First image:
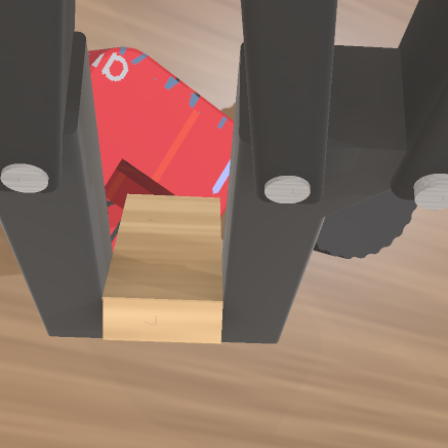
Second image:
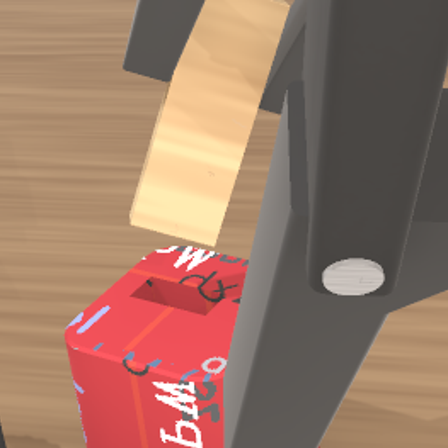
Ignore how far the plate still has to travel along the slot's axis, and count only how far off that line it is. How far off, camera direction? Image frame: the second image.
0.7 mm too far from the camera.
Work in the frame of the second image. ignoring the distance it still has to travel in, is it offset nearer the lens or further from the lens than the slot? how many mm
further from the lens, 0.7 mm
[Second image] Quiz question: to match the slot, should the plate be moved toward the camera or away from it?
Toward it
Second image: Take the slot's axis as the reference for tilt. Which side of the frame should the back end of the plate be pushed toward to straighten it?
Left
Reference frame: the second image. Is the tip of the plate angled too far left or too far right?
Too far left
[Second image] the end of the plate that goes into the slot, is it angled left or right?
left
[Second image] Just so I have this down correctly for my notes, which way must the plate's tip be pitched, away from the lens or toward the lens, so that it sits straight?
Away
